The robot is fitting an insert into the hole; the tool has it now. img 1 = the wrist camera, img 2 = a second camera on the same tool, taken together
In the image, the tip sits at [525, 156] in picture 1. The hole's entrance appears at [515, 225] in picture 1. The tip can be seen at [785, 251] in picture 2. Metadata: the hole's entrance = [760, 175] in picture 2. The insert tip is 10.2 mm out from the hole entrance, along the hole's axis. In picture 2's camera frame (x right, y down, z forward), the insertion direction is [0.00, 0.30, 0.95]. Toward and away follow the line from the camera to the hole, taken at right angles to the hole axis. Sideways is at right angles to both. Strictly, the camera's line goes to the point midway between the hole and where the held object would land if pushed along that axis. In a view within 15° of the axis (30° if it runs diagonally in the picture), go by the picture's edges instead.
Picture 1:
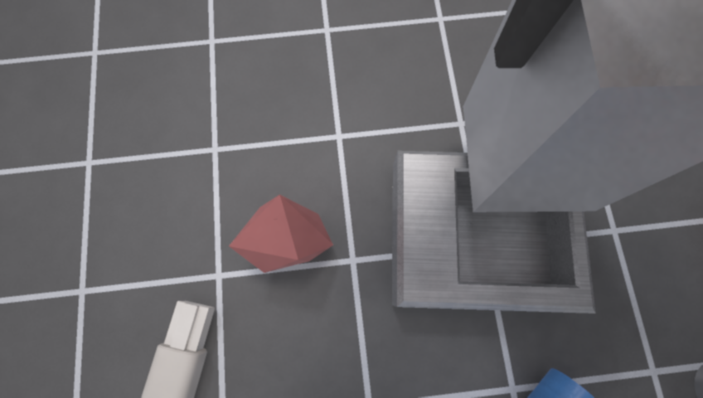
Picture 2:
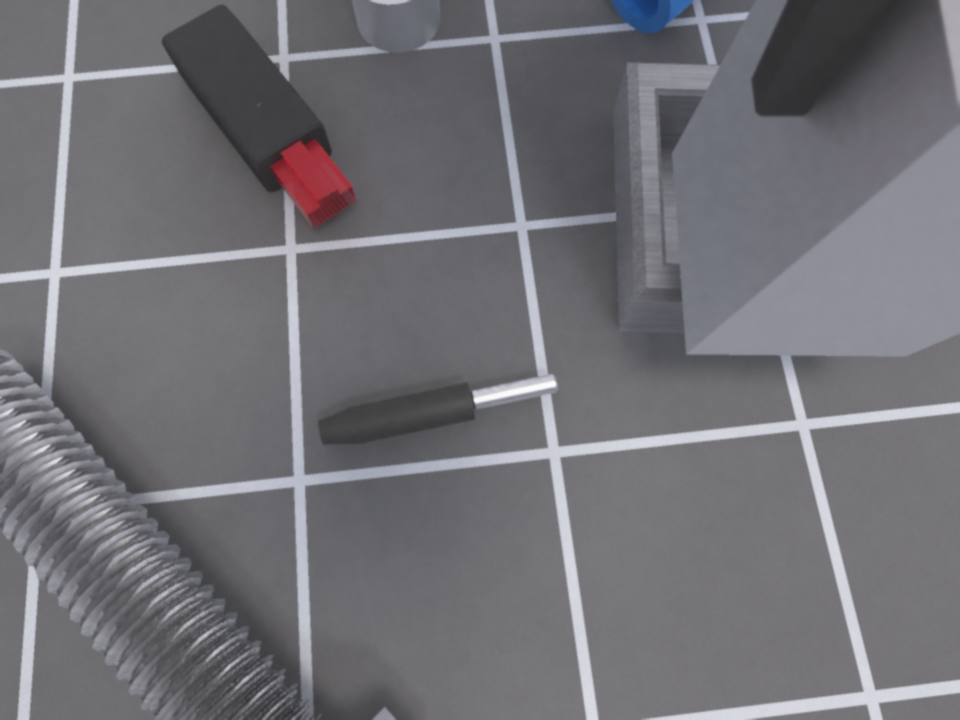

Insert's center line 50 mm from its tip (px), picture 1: [618, 62]
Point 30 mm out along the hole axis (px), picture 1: [560, 207]
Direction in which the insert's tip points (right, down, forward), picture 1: [0.04, 0.29, 0.96]
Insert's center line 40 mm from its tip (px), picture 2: [922, 127]
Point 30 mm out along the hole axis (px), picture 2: [826, 75]
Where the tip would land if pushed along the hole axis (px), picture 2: [764, 275]
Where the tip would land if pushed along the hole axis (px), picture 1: [513, 165]
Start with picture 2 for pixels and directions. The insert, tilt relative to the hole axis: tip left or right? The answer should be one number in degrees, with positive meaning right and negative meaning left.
-4
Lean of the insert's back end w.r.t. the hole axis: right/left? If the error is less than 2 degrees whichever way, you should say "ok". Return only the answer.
Right
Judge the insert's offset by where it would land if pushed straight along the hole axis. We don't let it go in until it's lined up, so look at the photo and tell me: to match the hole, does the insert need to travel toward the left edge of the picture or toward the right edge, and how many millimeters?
Toward the left edge, 12.4 mm
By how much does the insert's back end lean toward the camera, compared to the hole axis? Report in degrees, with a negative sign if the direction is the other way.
1
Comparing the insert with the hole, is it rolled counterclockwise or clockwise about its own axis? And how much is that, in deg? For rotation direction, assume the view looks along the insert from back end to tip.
Counterclockwise, 2 degrees
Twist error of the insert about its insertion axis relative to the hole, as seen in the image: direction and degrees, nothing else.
counterclockwise 2°
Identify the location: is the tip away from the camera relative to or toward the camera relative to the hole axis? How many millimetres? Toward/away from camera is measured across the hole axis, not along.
Toward, 18.3 mm
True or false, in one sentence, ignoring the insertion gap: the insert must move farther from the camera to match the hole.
True, it must move farther from the camera.
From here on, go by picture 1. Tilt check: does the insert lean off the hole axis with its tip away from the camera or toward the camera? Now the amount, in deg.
0 degrees
